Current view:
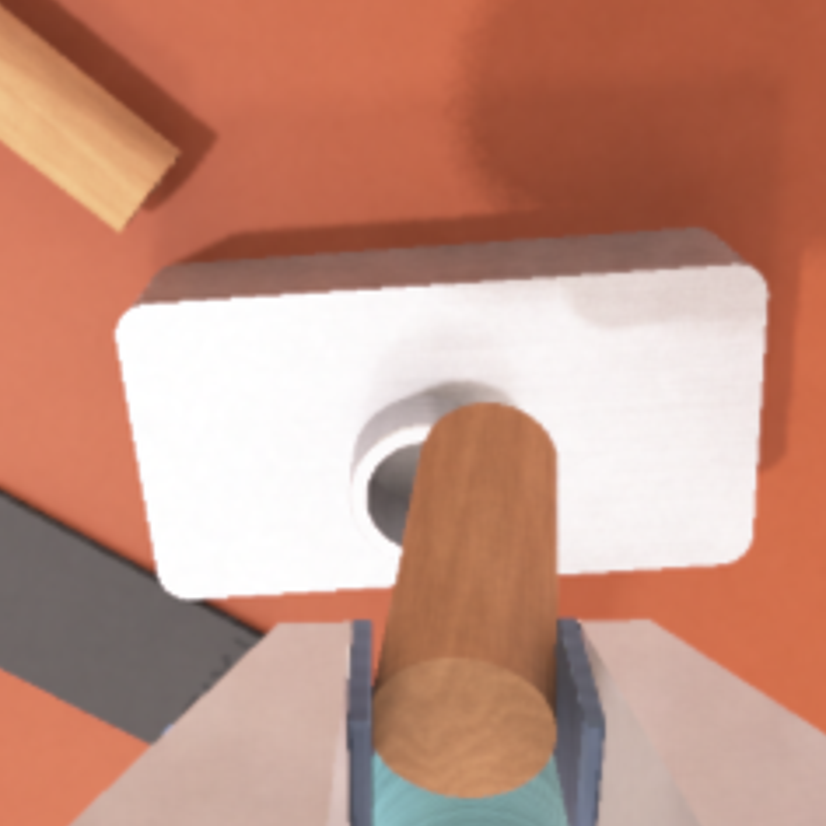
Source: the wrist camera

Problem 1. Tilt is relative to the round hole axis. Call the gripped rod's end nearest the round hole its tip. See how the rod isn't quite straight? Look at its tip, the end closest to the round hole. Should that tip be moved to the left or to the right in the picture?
Left
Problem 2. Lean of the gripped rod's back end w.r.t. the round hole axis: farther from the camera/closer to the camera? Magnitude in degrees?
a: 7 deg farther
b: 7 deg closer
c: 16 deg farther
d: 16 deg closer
a
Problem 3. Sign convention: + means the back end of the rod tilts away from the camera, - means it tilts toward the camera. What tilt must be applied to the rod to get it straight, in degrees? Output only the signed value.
-7
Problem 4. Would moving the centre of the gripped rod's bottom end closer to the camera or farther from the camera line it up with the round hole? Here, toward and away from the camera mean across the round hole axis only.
farther
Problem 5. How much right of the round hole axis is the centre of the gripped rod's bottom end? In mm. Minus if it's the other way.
+9
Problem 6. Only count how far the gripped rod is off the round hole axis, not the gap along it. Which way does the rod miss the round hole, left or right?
right
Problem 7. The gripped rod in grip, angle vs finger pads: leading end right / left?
right
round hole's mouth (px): x=426, y=498
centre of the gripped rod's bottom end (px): x=488, y=463
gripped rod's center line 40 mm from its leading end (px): x=465, y=690
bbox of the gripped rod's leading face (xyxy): [420, 402, 557, 520]
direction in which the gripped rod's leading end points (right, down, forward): [0.12, -0.54, 0.83]
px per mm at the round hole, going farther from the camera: 5.9
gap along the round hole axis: 35 mm
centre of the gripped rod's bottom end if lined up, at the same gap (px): x=434, y=614
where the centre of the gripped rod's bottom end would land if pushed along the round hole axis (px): x=470, y=369
